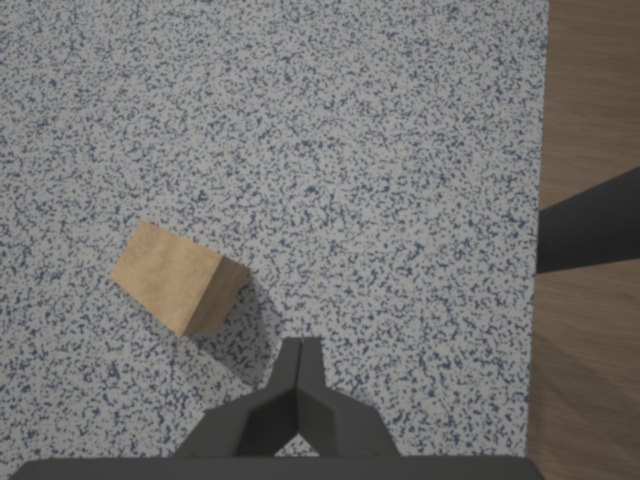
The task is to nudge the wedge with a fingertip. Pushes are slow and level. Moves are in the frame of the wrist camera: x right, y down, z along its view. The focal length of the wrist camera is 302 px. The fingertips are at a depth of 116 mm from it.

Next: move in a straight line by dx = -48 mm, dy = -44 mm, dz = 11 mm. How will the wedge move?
It slides, and turns counterclockwise by about 30° (seen from above).

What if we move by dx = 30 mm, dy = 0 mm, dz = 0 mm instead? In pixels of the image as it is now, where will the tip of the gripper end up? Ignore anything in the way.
(382, 357)
